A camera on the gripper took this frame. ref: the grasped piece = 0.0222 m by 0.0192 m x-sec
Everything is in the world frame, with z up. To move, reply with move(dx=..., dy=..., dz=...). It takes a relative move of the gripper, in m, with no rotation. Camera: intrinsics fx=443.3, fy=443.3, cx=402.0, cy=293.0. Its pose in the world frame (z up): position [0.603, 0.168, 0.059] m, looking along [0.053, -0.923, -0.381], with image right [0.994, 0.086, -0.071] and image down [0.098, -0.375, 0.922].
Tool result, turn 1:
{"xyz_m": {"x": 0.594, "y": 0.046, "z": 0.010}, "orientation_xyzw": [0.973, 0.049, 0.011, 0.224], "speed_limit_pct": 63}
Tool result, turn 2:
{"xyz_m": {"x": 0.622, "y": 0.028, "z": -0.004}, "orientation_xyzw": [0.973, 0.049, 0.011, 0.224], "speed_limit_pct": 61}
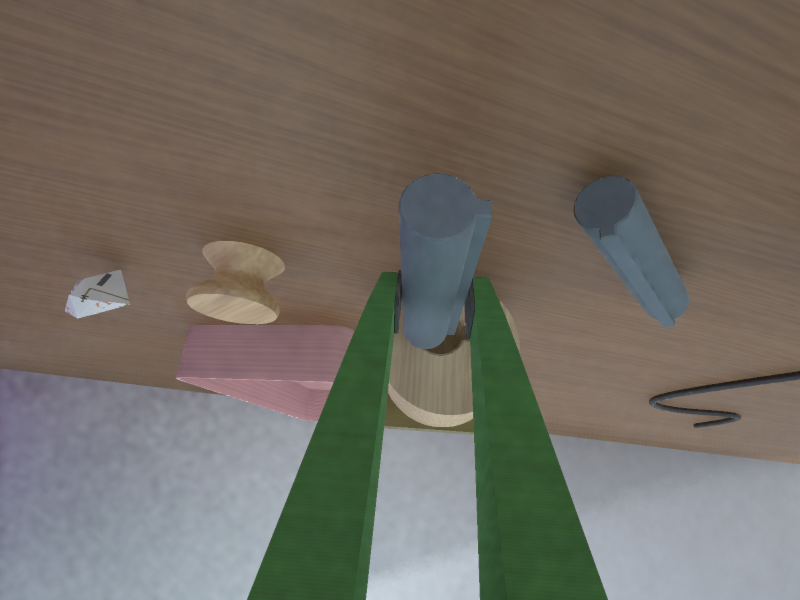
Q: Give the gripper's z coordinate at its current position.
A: -0.004
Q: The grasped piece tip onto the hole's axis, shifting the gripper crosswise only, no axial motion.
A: move(dx=0.006, dy=0.001, dz=0.000)
